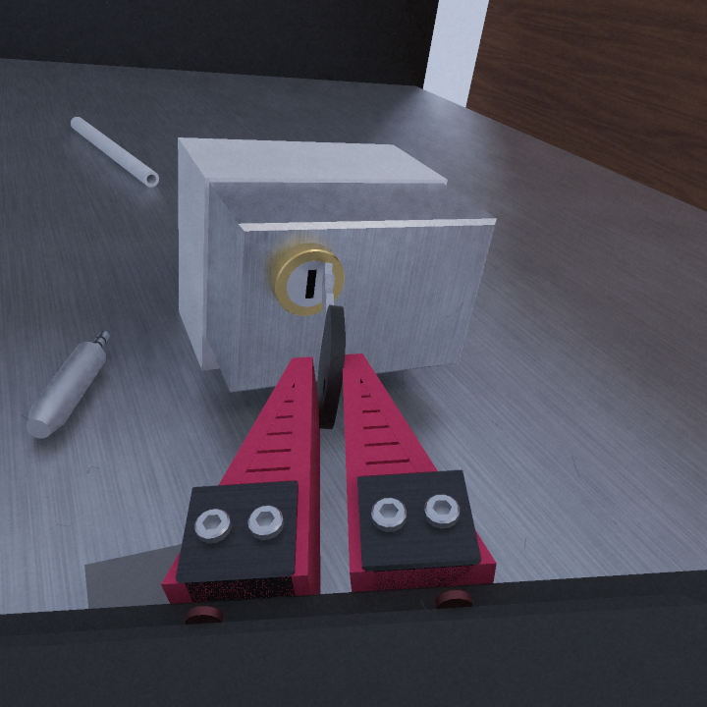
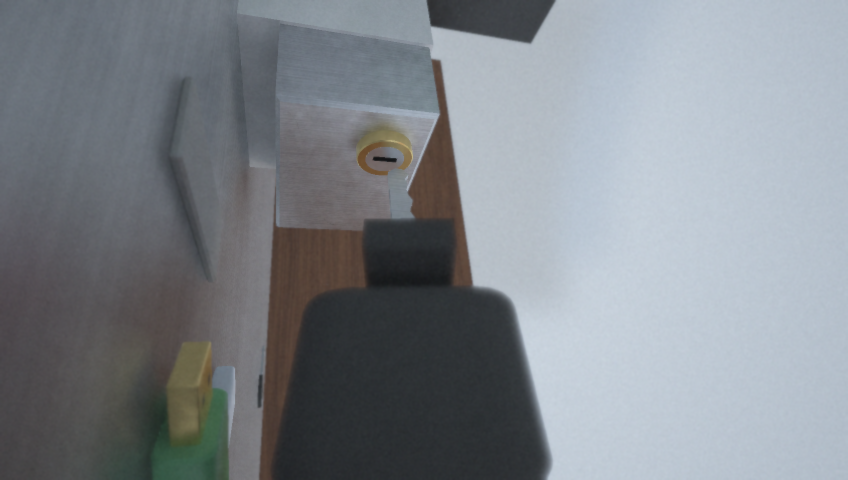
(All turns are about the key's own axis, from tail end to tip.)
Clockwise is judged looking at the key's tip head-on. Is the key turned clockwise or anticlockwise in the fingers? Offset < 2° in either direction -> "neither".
Anticlockwise
